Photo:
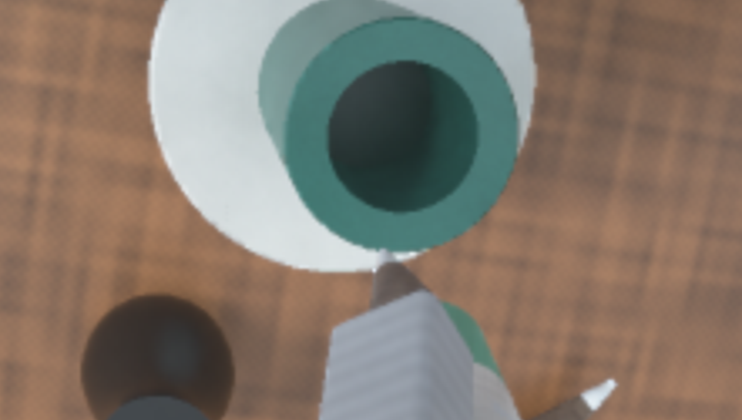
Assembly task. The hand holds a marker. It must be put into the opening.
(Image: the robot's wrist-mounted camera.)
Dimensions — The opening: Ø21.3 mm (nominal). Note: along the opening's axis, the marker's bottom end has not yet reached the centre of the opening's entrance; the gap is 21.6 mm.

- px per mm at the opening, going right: 7.2
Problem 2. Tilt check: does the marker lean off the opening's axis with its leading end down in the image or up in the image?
up
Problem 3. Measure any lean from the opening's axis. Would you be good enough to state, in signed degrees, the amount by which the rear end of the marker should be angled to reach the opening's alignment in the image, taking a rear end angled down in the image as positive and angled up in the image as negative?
-10°
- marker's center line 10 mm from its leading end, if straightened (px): [397, 276]
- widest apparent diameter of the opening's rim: 154 px
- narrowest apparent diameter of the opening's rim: 149 px
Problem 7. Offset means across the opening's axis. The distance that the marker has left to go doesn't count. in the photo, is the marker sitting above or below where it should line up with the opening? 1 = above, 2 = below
2
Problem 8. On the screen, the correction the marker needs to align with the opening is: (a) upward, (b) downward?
(a) upward
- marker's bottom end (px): [383, 254]
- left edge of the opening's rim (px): [326, 140]
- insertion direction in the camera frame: [-0.22, -0.15, 0.96]
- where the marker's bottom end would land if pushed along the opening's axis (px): [358, 215]
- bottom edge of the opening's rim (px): [404, 212]
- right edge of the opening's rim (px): [478, 134]
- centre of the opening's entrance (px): [403, 137]
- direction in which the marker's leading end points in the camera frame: [-0.19, -0.32, 0.93]
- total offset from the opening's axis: 12.5 mm
